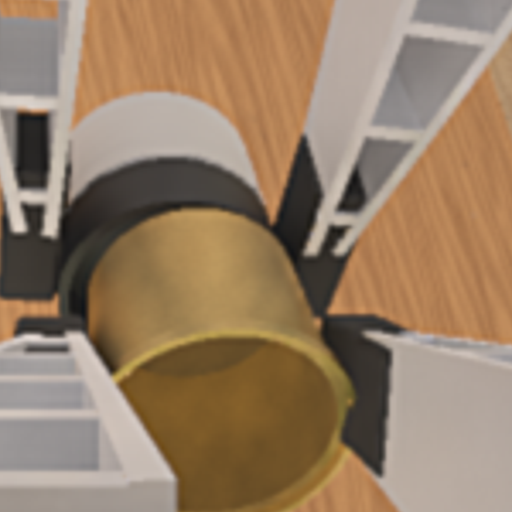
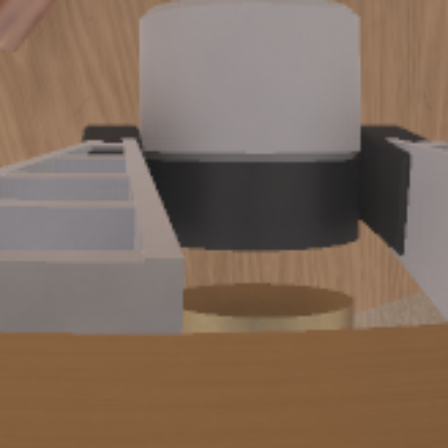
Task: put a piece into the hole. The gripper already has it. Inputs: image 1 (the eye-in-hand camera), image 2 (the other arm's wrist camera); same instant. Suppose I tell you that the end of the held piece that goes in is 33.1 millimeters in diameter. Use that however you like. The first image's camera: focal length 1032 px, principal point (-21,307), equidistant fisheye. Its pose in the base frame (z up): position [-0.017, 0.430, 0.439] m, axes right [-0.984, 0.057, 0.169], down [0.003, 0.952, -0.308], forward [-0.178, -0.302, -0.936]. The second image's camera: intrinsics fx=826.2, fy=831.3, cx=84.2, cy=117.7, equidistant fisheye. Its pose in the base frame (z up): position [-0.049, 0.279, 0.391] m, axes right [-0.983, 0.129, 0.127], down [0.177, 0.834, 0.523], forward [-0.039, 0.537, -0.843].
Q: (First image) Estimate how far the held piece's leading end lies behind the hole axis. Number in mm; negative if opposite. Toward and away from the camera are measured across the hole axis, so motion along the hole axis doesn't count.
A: -7

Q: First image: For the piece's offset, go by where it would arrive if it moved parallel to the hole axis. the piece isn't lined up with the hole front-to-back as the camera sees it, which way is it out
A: forward, toward the camera

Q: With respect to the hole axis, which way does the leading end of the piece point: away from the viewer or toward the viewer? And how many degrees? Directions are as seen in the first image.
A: Away, 1.2°
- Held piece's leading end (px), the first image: (192,298)
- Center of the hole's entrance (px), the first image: (173,299)
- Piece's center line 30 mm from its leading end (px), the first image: (218,430)
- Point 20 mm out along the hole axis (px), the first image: (187,378)
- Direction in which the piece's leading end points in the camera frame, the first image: [0.04, -0.60, 0.80]
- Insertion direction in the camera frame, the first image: [0.04, -0.62, 0.78]
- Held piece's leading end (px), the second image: (258,298)
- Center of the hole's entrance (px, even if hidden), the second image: (249,235)
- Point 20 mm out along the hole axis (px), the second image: (246,343)
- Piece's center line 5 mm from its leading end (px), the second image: (257,327)
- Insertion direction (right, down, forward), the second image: [0.00, -1.00, 0.02]
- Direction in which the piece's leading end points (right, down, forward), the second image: [0.00, -1.00, 0.04]
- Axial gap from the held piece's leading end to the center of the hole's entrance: 10 mm
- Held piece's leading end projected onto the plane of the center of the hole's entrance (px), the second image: (260,241)
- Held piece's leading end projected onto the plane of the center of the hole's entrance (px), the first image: (184,261)
